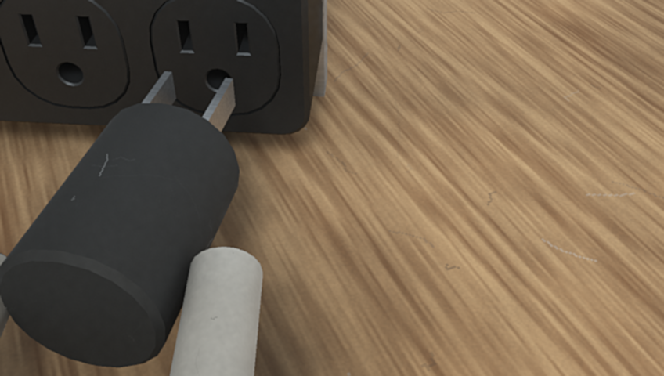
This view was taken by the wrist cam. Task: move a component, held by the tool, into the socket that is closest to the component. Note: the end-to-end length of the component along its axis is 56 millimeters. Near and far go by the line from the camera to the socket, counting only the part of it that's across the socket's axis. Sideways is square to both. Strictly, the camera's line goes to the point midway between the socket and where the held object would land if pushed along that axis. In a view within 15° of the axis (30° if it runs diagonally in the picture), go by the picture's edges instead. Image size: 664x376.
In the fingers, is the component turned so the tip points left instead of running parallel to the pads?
No
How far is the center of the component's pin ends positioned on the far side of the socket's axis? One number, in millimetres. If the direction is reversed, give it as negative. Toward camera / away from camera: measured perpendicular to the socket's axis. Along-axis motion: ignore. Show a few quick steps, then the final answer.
Tip at (203, 108), socket at (215, 58)
Gap along the axis ≈ 16.6 mm
Pushed straight in, it lands at (219, 65)
Its miss has a component of 5.3 px to the far side
Scale that way ≈ 3.71 px/mm
Offset = 5.3 / 3.71 = 1.4 mm
=> +1.4
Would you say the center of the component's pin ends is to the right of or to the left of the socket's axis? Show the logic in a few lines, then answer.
Tip at (203, 108), socket at (215, 58)
Gap along the axis ≈ 16.6 mm
Pushed straight in, it lands at (219, 65)
Its miss has a component of 5.6 px right
Scale that way ≈ 4.57 px/mm
Offset = 5.6 / 4.57 = 1.2 mm
=> Right
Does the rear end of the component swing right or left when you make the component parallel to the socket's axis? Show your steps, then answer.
Tip at (203, 108)
50 mm back along its center line: (96, 286)
If it were straight, that would be at (135, 296)
The difference has a component of 40.4 px left
At about 6.65 px/mm, that's 40.4 / 6.65 = 6.1 mm
Its rear end leans asin(6.1 / 50) = 7° that way, so its tip points right
=> Right
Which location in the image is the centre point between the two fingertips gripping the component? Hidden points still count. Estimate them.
(106, 269)
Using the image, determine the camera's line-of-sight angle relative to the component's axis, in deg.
40°
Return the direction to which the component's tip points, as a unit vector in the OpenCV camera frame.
[0.20, -0.63, 0.75]
